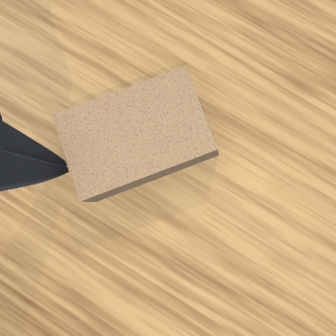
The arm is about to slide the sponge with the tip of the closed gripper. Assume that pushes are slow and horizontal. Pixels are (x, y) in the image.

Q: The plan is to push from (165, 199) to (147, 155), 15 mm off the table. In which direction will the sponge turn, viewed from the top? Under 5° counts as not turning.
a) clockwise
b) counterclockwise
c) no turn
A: c
